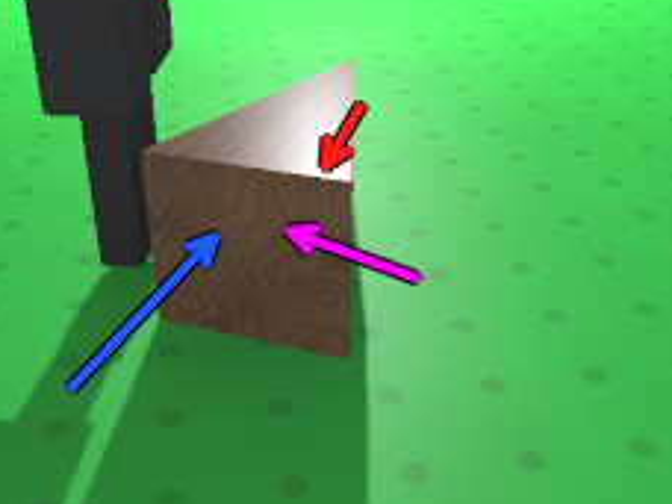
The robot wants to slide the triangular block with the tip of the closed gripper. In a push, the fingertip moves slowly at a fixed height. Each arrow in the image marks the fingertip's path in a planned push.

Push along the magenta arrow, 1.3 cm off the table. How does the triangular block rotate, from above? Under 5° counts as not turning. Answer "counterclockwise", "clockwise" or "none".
none
